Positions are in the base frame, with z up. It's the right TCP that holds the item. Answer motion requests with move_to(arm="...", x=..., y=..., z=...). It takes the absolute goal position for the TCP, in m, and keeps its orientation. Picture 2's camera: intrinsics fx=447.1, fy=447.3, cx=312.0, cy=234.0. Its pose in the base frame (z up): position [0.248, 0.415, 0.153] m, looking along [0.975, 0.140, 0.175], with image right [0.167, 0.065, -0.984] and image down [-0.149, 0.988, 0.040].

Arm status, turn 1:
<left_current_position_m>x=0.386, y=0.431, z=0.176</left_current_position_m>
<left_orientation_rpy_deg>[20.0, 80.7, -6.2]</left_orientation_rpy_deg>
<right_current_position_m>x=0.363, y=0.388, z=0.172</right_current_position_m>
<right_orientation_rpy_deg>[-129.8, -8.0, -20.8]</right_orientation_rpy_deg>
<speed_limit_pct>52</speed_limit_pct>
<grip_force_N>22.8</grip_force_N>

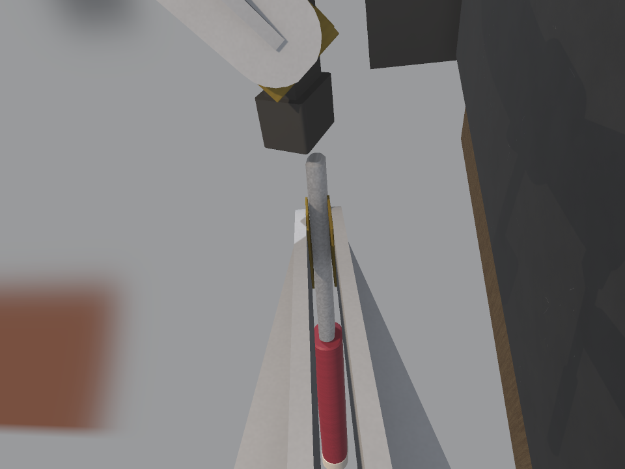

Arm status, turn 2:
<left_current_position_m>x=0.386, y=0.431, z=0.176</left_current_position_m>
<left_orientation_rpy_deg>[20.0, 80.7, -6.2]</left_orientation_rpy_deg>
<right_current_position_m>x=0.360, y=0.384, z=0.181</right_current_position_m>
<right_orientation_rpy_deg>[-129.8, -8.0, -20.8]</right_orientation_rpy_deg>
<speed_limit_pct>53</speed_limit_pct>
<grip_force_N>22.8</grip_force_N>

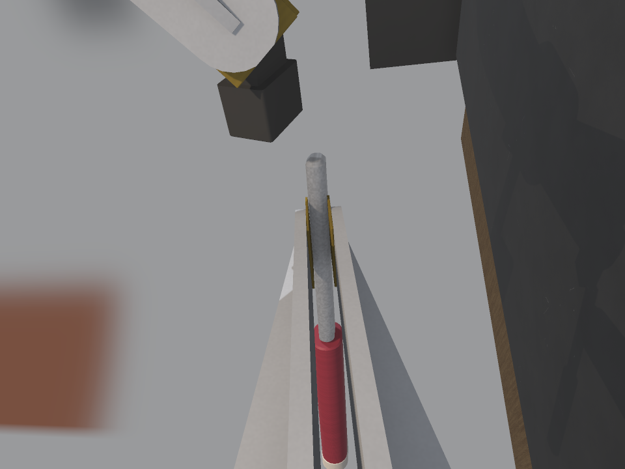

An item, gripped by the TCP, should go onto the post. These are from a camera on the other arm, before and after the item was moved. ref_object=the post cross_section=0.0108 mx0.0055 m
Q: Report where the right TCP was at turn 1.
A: x=0.363, y=0.388, z=0.172

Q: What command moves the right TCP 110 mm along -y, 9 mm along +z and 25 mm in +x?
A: move_to(arm="right", x=0.385, y=0.274, z=0.190)
